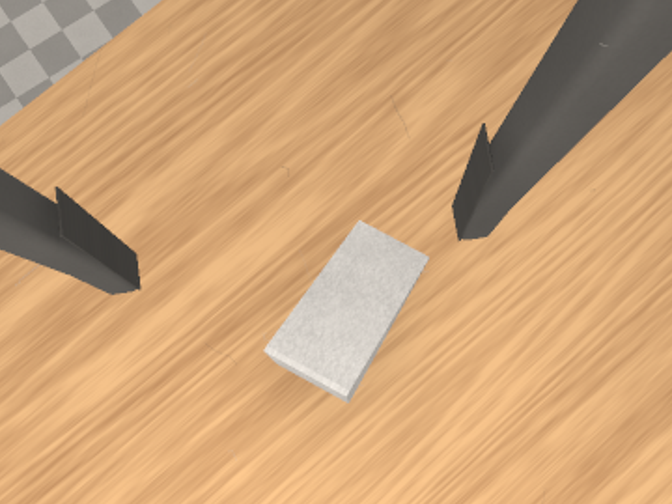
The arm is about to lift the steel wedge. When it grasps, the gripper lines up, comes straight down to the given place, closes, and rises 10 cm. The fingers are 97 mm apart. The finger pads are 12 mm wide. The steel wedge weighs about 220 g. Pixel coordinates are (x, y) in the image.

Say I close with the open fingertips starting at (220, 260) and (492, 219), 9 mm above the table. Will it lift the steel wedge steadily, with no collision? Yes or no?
No
